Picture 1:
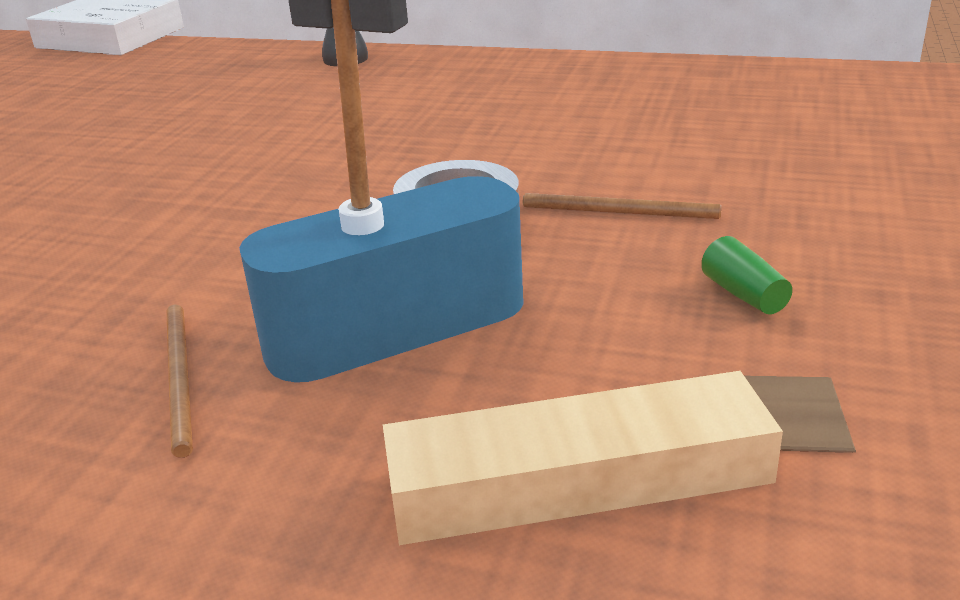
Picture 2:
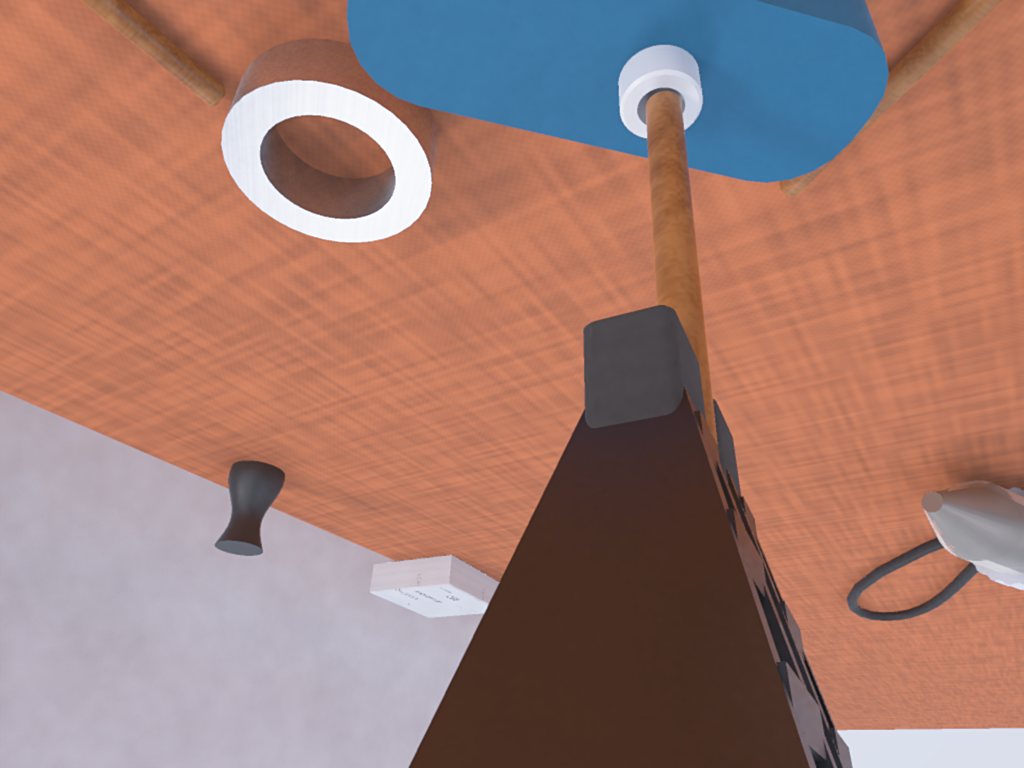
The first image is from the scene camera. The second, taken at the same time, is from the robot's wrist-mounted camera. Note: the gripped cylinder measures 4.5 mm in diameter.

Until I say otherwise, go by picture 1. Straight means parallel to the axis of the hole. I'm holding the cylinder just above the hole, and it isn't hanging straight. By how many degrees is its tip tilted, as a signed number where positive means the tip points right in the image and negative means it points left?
-2.0°

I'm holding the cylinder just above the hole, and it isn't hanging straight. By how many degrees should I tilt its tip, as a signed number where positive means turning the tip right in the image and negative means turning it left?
2.0°

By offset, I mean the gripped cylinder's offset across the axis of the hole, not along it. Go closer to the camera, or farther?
Farther.

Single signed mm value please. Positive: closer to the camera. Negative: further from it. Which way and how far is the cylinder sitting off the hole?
0.7

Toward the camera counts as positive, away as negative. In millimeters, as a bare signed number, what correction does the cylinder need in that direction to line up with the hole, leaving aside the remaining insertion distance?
-0.7
